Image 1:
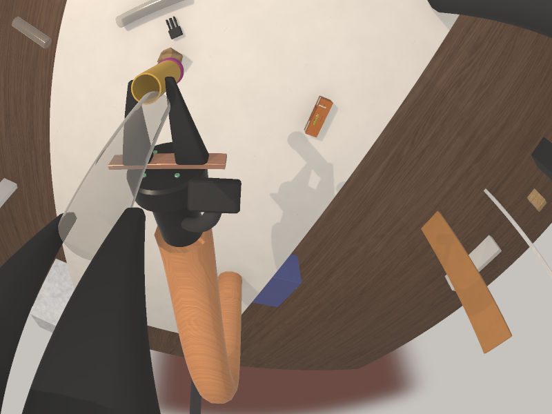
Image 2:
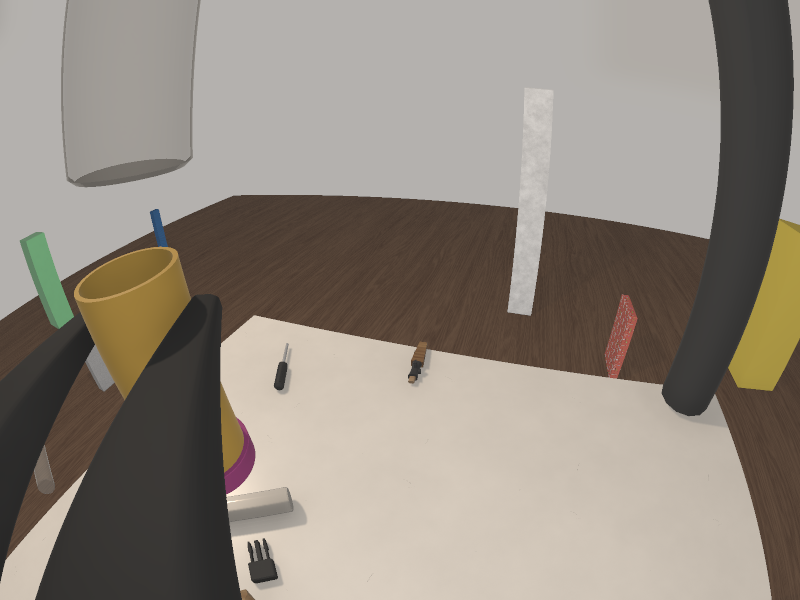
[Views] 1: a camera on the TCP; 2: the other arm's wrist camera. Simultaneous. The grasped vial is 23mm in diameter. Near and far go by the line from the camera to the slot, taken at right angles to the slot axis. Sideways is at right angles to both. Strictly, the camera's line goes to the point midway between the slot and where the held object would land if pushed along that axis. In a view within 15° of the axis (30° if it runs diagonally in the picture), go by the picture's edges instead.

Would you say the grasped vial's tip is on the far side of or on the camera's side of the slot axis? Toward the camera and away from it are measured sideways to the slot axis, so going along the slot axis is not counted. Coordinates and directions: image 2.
Camera's side
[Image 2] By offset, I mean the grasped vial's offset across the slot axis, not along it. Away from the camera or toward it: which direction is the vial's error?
Toward the camera.
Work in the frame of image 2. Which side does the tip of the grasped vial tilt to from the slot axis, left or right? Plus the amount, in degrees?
6° left
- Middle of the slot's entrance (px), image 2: (124, 271)
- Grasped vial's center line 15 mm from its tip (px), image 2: (127, 82)
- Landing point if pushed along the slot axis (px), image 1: (164, 97)
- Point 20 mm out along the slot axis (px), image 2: (100, 183)
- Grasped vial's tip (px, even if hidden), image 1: (154, 106)
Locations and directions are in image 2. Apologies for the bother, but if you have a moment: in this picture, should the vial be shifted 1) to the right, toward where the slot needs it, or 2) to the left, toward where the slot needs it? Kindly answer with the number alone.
2
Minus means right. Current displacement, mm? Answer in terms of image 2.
-6 mm
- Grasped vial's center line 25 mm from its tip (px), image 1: (147, 119)
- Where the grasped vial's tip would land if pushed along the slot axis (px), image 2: (159, 284)
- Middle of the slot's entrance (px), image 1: (145, 88)
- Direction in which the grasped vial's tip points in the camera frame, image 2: [-0.12, 0.86, 0.49]
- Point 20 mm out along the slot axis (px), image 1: (135, 96)
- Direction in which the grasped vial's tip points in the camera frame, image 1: [-0.22, -0.64, 0.73]
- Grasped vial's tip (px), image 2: (129, 170)
